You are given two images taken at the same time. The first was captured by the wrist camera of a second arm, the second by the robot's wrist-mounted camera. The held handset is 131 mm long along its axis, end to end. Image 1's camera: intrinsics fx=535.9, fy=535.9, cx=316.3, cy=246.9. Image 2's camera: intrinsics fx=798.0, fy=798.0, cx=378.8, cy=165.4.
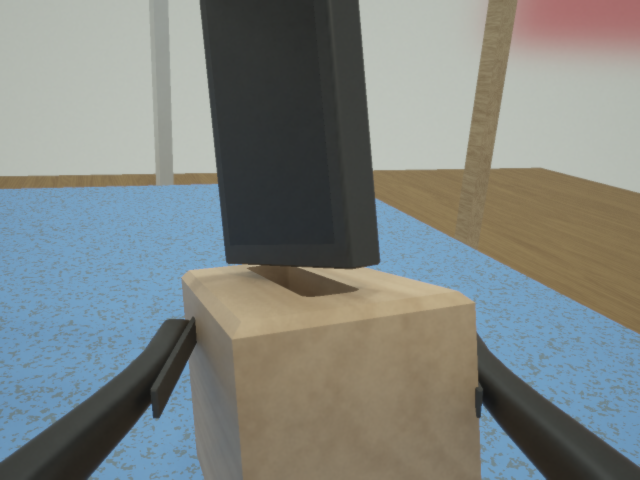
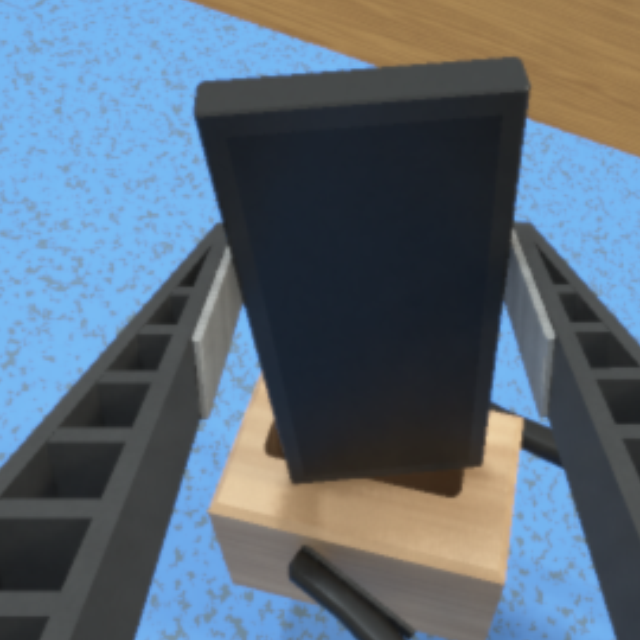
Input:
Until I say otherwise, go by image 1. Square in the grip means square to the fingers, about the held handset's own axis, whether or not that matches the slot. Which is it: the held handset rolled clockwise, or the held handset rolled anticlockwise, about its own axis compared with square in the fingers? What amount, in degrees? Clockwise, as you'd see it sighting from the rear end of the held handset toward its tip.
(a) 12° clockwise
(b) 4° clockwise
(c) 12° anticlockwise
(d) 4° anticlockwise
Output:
d
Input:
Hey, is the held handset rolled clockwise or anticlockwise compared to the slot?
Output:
anticlockwise
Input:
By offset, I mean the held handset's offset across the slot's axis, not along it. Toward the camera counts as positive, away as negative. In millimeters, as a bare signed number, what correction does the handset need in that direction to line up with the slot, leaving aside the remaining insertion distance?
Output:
-7.0
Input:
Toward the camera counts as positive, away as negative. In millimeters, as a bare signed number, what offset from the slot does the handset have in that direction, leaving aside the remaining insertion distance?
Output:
7.0
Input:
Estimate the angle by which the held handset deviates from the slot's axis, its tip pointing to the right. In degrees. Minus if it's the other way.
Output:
1
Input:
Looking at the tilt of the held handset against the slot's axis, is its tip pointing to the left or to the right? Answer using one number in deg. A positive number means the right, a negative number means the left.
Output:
1
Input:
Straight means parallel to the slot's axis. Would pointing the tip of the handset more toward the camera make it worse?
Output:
Yes
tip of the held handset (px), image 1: (292, 264)
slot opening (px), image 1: (293, 276)
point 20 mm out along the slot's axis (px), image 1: (288, 196)
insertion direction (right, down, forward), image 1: [0.06, 0.99, 0.10]
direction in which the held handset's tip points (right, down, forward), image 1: [0.09, 0.99, 0.07]
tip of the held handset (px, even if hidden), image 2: (386, 461)
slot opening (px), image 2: (363, 455)
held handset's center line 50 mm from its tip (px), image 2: (379, 362)
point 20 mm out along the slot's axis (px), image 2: (363, 420)
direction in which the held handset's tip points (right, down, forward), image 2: [0.04, 0.71, 0.70]
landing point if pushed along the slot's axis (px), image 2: (385, 467)
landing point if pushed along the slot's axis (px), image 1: (293, 281)
